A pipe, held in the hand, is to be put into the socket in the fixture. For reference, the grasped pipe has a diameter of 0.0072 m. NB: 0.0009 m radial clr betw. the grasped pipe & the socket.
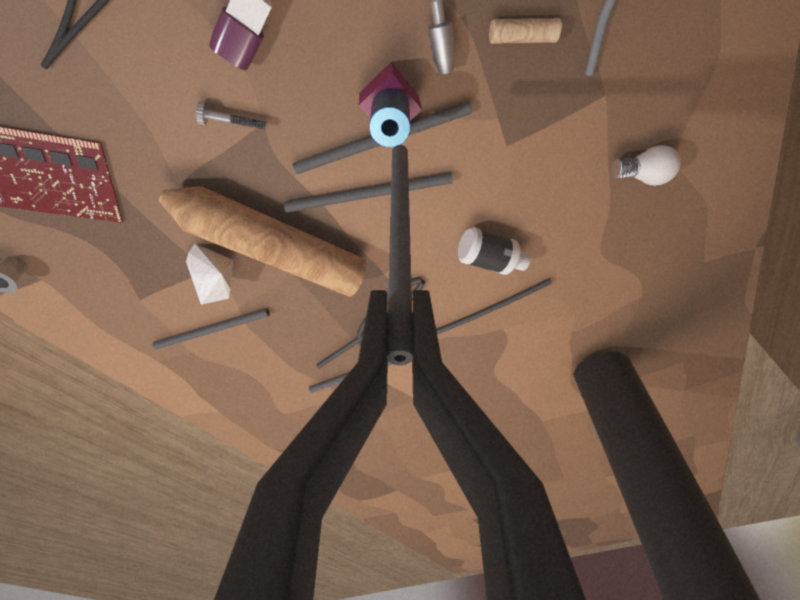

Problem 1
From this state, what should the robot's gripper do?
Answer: Shift the pipe 5 mm left and 2 mm farther from the camera. Then push it straight in.
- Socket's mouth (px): (389, 128)
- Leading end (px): (399, 152)
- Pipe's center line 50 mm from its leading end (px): (399, 219)
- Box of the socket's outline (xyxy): [380, 118, 398, 136]
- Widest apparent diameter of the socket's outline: 18 px
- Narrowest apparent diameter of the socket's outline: 18 px
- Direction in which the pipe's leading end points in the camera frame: [0.00, -0.73, 0.68]
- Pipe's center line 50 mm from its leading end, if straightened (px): (399, 219)
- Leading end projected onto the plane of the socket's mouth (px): (399, 124)
